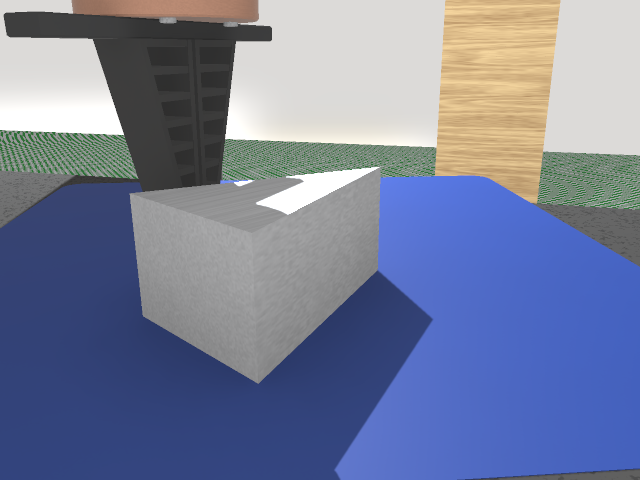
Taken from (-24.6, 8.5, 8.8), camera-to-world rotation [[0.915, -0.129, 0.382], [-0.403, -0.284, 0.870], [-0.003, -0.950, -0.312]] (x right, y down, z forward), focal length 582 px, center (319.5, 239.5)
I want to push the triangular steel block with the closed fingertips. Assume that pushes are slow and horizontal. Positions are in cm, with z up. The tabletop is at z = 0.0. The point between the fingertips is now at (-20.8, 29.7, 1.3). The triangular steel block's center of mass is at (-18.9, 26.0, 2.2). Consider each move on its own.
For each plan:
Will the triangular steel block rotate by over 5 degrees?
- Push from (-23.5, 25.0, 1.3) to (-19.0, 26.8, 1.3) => Yes
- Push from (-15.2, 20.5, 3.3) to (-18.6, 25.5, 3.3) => No
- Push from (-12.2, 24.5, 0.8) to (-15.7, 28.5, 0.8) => Yes
